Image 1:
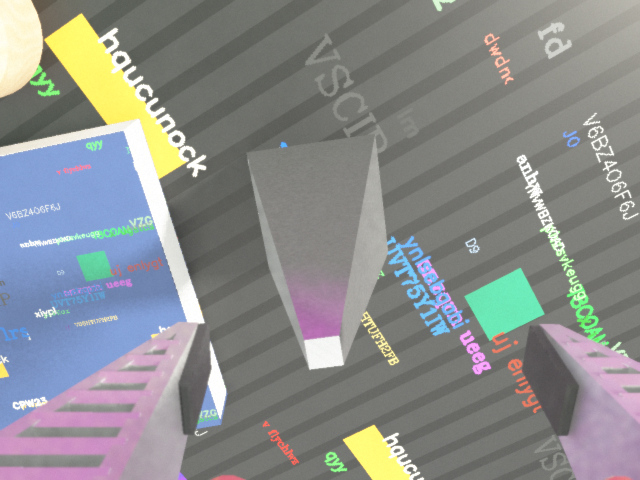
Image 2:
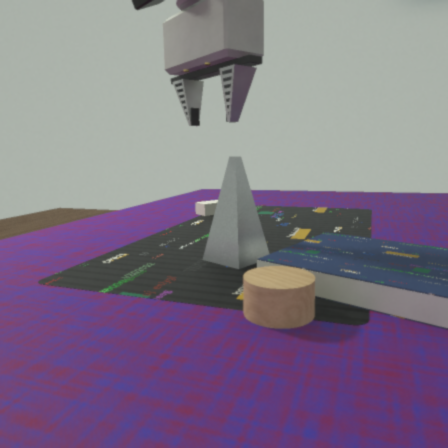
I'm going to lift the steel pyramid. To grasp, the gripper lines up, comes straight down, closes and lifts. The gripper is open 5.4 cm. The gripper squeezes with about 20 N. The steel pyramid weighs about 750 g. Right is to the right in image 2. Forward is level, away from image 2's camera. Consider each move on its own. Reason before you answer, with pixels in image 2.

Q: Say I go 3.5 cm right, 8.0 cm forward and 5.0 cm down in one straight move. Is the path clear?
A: Path of the gripper's tip: [212, 124] to [245, 172]
Height above the table: 13.2 cm to 8.2 cm
Nothing is in the way.
Answer: Yes.

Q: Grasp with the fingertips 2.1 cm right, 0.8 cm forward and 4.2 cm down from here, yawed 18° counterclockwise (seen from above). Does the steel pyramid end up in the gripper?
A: Open fingertips: [212, 168] and [259, 168]
Their height above the table: 9.1 cm
Way in: clear.
The fingers overlap it by 1.2 cm from their tips.
Width at the pads: 1.3 cm
Once gripped, the pads press on it about 15° from head-on.
Weight: about 750 g
Center of mass: [236, 229], 0.0 cm horizontally from the middle of where it's gripped
The pads can hold that.
Answer: Yes.

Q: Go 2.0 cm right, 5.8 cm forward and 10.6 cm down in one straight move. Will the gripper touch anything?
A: Path of the gripper's tip: [212, 124] to [233, 224]
Height above the table: 13.2 cm to 2.6 cm
After 4.9 cm, a finger hits the steel pyramid at [235, 169].
Answer: Yes

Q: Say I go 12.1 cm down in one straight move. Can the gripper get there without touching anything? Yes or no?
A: Path of the gripper's tip: [212, 124] to [215, 250]
Height above the table: 13.2 cm to 1.2 cm
After 7.7 cm, the body of the gripper hits the steel pyramid at [229, 156].
Answer: No
